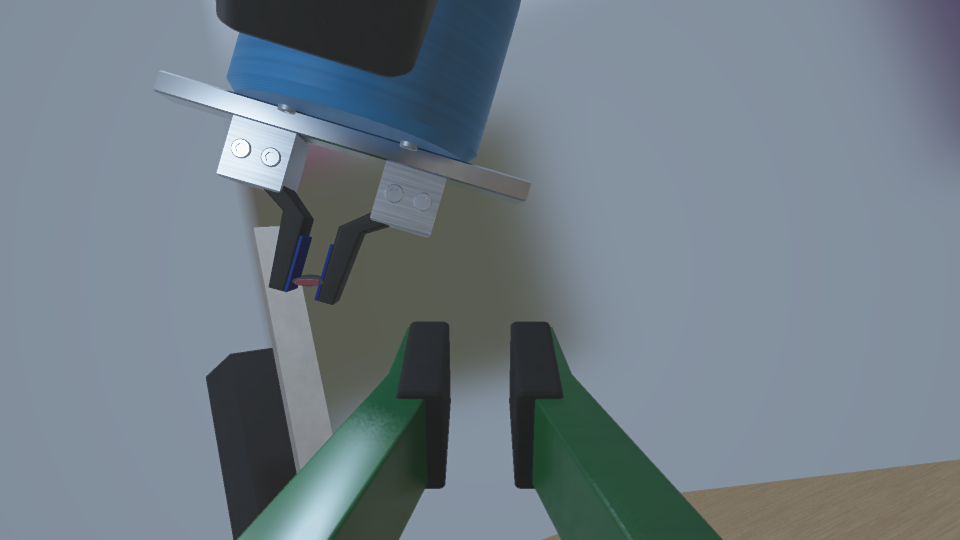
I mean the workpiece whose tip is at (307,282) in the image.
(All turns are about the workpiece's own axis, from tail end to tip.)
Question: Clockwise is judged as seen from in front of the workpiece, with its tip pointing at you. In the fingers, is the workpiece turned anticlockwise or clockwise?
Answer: Anticlockwise
